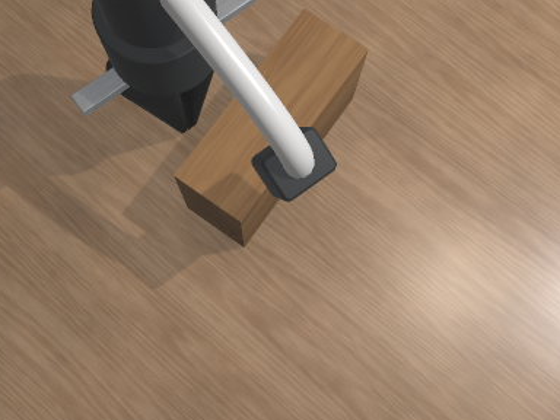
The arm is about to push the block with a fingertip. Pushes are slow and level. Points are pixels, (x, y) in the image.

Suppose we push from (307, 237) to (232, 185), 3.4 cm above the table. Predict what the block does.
It slides, and turns clockwise by about 20° (seen from above).
